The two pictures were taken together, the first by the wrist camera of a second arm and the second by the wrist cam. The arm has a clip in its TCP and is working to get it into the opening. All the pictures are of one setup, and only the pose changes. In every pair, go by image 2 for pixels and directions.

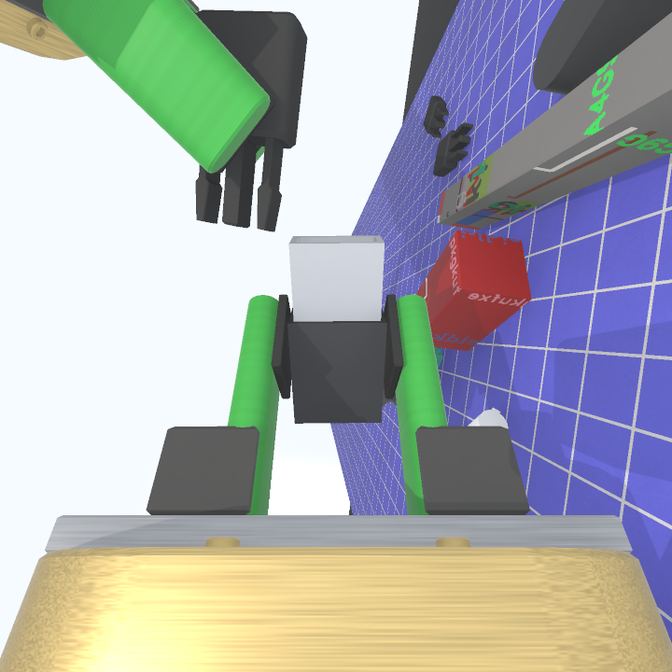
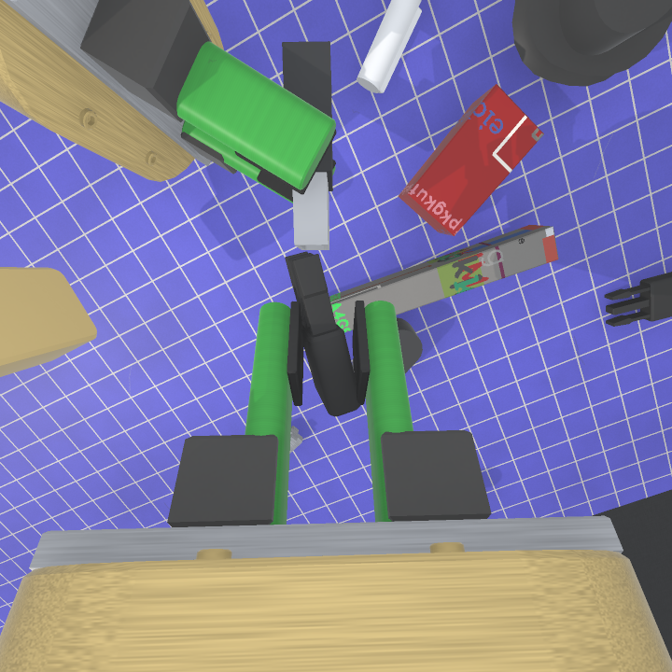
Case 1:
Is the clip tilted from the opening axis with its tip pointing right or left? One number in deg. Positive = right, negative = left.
-13

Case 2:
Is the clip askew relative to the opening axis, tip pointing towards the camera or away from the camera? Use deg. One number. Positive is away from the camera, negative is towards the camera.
-8

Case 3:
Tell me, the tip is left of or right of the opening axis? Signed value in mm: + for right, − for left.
-4.0

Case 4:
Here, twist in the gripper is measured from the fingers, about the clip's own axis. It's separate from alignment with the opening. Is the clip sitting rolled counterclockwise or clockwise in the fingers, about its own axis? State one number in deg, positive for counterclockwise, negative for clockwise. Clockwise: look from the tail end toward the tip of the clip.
-13

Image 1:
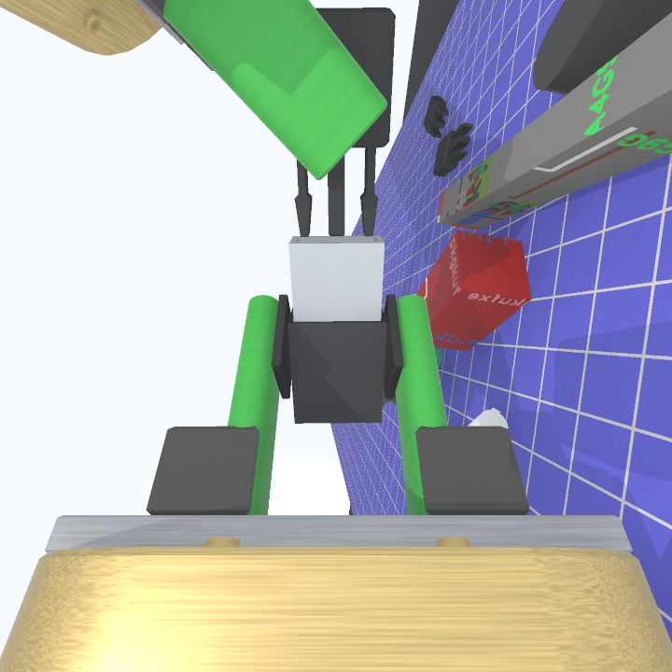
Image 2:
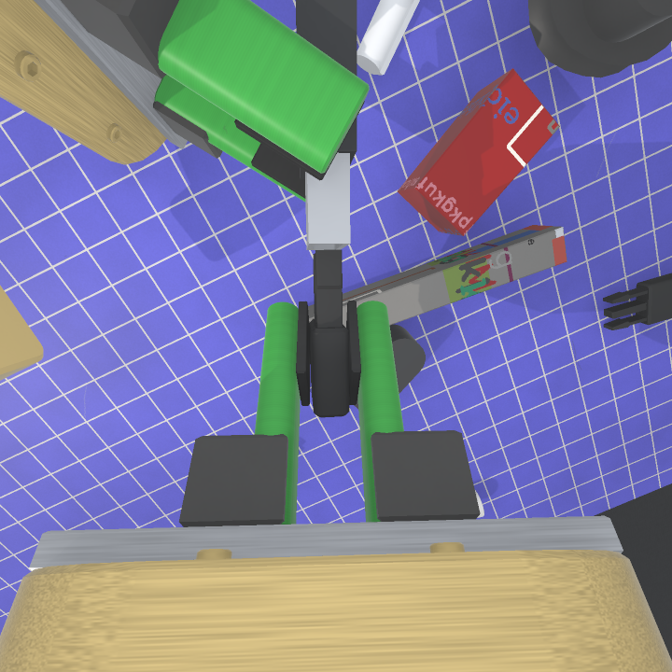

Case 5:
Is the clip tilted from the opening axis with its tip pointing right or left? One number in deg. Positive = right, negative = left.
0

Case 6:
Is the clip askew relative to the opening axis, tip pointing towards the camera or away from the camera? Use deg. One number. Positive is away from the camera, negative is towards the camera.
0

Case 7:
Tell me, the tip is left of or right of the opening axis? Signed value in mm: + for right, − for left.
0.0

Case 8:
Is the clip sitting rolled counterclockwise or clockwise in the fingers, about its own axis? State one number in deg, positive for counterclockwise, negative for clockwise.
-4
